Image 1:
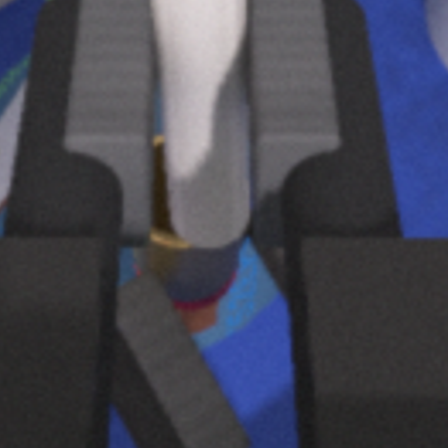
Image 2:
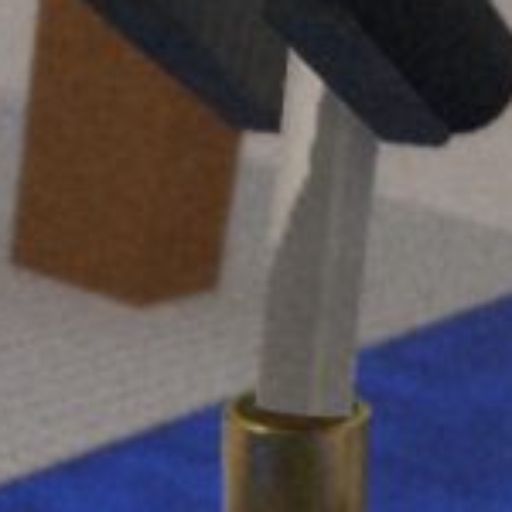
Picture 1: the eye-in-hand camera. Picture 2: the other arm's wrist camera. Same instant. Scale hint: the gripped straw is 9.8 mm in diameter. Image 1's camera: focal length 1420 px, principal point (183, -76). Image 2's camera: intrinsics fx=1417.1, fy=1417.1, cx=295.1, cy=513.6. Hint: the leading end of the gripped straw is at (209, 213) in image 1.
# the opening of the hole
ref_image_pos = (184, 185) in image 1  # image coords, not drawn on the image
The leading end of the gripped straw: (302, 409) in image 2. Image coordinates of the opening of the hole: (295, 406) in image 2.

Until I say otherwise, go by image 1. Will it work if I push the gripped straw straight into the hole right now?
Not yet. Tilt the gripped straw's rear end 14 deg toward the viewer, pivoting on its leading end. Move the gripped straw 3.2 mm to the left and 4.0 mm away from the viewer. Then push it straight in.
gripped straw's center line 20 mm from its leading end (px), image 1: (205, 125)
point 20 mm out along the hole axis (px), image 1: (182, 134)
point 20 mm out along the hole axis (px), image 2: (295, 216)
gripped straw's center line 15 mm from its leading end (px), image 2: (317, 261)
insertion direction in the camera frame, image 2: [0.00, 0.92, 0.39]
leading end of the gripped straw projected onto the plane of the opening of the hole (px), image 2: (302, 422)
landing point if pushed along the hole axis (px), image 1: (209, 216)
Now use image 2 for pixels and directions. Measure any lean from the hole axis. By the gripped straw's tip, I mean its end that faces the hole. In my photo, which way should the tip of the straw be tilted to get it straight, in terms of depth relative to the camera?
Away from the camera
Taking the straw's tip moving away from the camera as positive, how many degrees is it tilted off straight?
-13°
